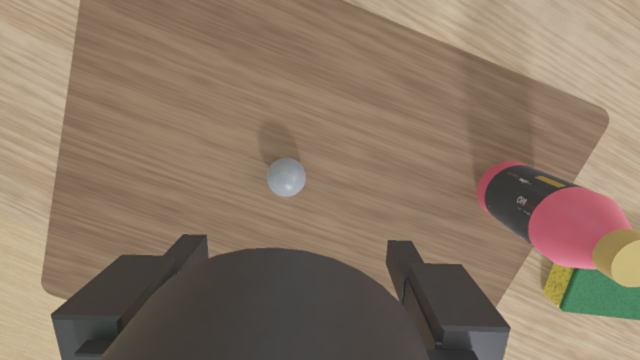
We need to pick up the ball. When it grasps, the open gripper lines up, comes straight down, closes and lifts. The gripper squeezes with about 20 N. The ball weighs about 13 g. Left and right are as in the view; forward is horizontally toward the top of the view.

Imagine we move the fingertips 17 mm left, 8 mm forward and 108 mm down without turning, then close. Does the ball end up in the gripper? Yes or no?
No

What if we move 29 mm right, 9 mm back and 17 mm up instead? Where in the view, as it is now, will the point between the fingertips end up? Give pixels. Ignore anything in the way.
(357, 284)

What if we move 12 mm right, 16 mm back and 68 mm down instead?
(320, 223)

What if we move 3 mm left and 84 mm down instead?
(301, 194)

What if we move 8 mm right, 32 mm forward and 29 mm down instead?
(314, 172)
